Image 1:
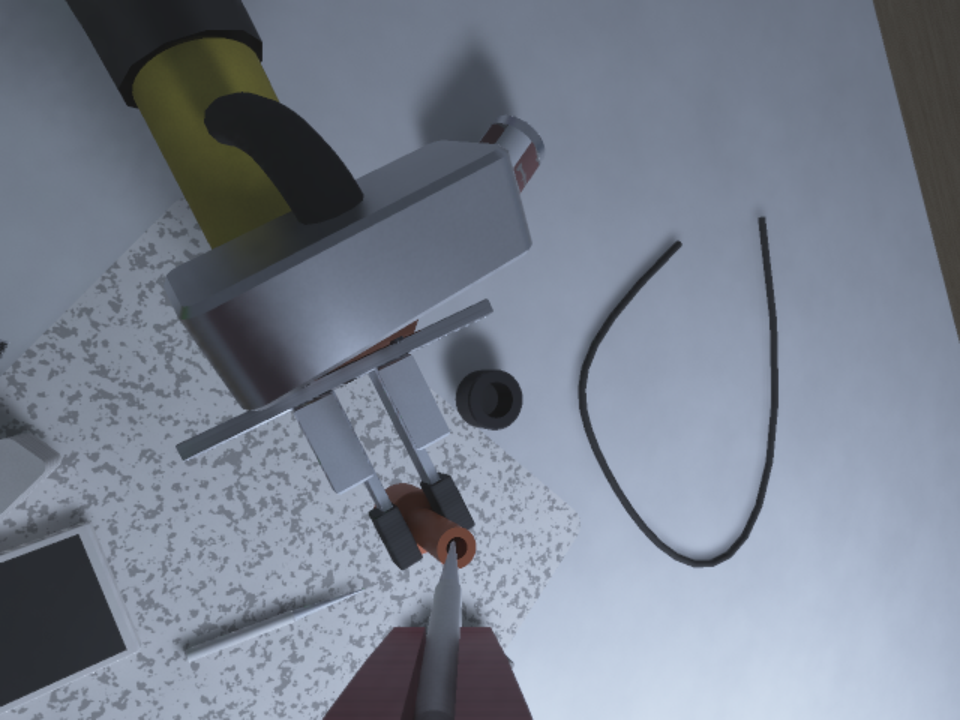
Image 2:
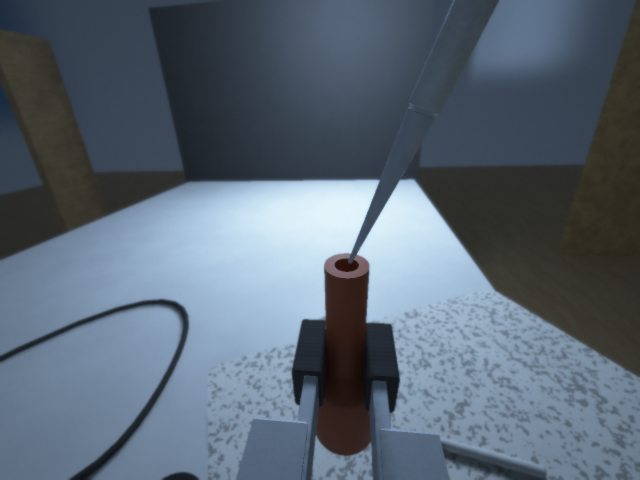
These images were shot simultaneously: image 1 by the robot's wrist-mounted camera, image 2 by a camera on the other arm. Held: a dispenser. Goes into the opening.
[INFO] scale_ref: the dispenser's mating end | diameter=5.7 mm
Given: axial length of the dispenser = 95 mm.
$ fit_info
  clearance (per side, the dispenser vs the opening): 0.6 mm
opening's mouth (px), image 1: (456,548)
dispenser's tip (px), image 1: (453,542)
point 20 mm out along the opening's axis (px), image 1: (479,563)
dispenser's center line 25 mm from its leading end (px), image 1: (450,570)
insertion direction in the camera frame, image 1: [-0.34, 0.07, 0.94]
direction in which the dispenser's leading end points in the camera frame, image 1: [0.00, 0.00, 1.00]
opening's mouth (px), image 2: (346,264)
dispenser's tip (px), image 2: (349,262)
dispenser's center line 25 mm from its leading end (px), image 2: (389,179)
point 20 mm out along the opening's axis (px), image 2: (347,198)
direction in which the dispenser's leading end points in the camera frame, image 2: [-0.30, 0.77, 0.56]
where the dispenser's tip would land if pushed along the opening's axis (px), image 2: (349,271)
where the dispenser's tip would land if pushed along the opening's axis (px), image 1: (450,541)
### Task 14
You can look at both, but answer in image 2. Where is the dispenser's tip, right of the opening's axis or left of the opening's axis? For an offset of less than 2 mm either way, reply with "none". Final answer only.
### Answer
none
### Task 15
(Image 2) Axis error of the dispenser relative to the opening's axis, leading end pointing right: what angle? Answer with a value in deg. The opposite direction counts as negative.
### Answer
-19
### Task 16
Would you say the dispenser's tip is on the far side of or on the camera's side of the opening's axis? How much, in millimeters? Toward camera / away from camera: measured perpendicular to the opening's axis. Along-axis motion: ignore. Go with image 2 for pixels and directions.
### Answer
3 mm to the camera's side
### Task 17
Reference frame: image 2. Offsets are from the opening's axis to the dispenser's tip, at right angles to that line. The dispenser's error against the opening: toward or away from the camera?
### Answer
Toward
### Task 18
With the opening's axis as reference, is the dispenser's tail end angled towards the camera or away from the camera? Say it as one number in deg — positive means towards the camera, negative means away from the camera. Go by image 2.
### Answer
6
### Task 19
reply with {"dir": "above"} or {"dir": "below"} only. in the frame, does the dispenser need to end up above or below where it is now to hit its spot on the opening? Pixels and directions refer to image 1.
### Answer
{"dir": "below"}
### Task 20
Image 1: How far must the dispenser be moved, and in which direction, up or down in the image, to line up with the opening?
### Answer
2 mm down
